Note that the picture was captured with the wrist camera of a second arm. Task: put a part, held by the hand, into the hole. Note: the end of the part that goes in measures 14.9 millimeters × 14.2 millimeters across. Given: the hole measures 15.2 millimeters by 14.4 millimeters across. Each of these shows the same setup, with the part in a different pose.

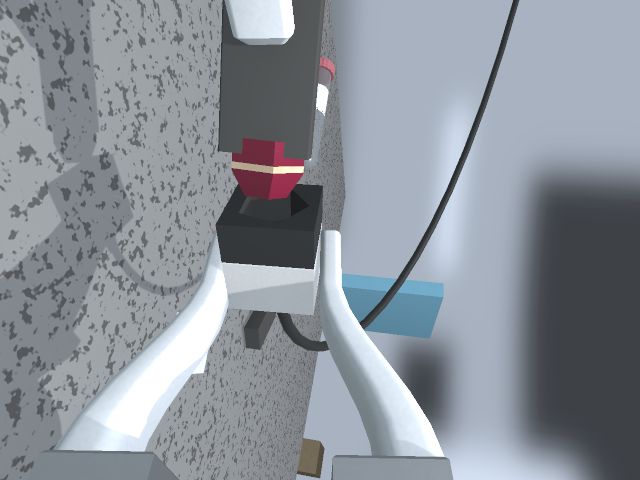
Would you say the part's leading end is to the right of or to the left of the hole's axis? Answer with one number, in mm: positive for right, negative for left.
-2
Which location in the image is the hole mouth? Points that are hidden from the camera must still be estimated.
(273, 203)
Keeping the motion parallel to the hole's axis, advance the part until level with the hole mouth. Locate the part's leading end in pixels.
(265, 202)
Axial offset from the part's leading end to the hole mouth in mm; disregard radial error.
2 mm

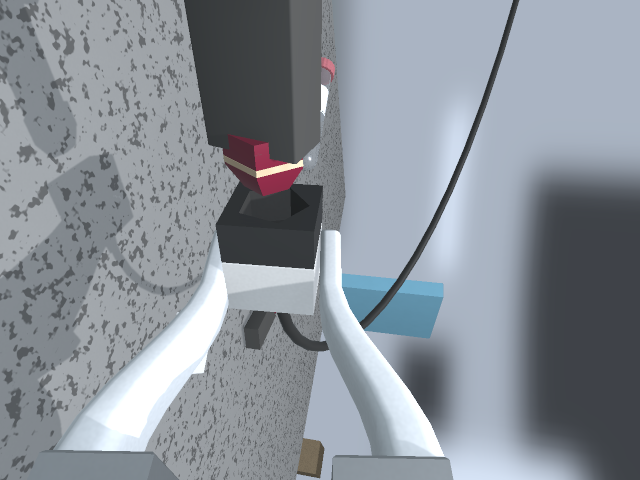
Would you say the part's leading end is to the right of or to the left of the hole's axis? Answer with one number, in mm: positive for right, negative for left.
-1
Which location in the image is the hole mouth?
(273, 203)
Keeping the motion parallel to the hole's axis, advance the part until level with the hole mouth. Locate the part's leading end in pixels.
(270, 213)
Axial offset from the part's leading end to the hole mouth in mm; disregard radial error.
7 mm

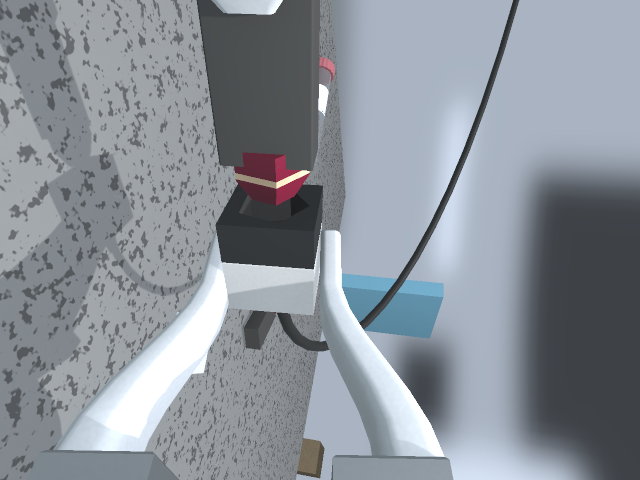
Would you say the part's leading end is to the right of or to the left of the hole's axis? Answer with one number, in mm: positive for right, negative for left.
0
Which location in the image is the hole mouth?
(273, 203)
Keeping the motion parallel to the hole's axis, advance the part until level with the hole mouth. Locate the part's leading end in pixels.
(273, 203)
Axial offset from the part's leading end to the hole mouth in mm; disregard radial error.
2 mm

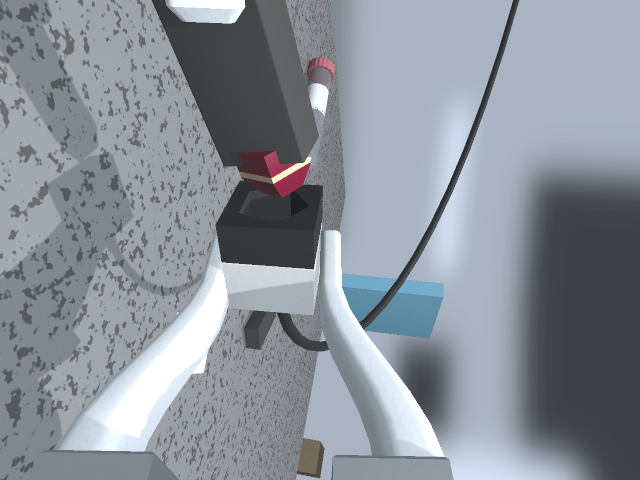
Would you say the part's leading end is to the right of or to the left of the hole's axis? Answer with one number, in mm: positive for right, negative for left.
+2
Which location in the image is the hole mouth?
(273, 203)
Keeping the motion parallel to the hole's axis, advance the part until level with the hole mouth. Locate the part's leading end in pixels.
(283, 195)
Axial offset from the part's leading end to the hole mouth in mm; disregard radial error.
2 mm

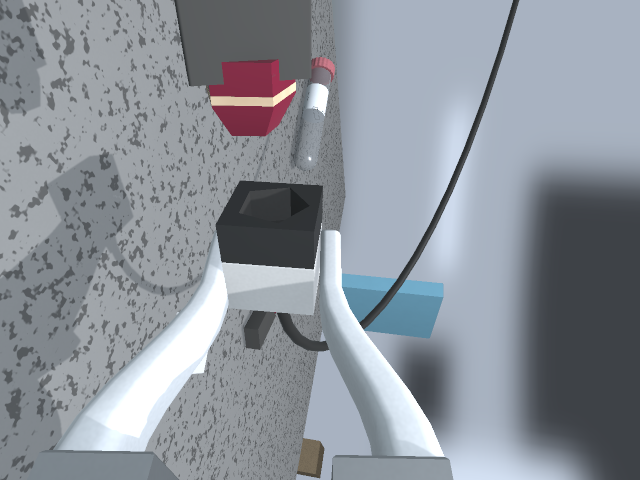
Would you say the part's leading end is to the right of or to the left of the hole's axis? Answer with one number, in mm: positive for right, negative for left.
-3
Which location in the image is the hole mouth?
(273, 203)
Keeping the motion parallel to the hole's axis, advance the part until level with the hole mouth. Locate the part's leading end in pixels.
(260, 226)
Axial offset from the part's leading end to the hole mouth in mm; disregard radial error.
20 mm

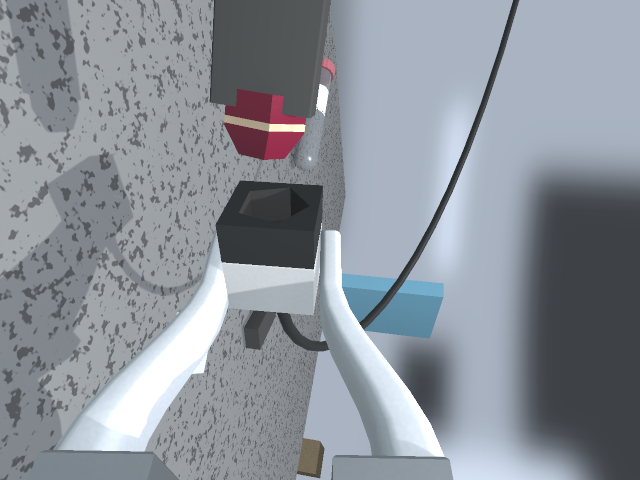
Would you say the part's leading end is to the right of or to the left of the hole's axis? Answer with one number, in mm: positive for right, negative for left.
-2
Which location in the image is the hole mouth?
(273, 203)
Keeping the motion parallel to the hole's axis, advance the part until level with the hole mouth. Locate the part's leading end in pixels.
(265, 207)
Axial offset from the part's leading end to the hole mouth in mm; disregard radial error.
12 mm

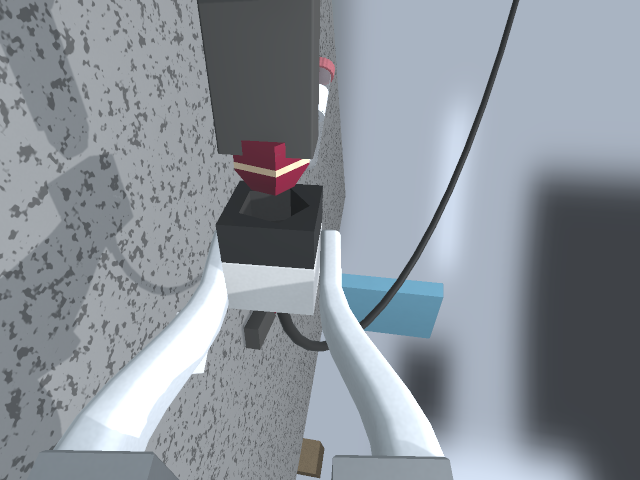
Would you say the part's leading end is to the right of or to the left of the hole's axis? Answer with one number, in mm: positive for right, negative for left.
0
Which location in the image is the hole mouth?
(273, 203)
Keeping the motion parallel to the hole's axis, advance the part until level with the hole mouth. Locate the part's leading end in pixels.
(273, 203)
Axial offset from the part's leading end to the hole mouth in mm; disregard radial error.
5 mm

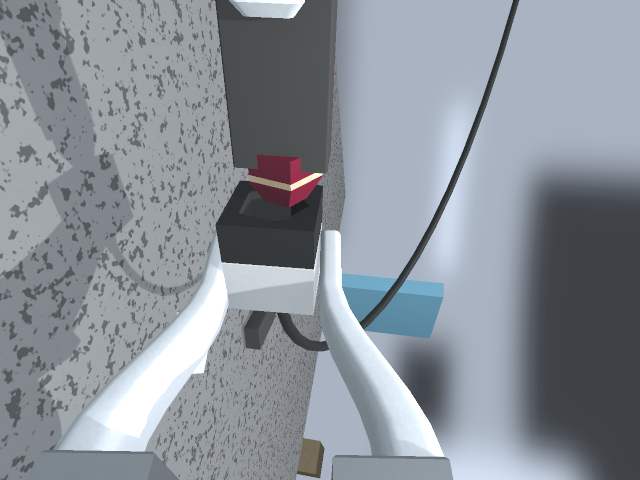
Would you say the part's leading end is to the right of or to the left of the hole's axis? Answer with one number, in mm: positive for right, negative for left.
+3
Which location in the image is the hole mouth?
(273, 203)
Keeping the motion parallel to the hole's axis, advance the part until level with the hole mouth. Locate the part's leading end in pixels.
(285, 204)
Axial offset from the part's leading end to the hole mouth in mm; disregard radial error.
2 mm
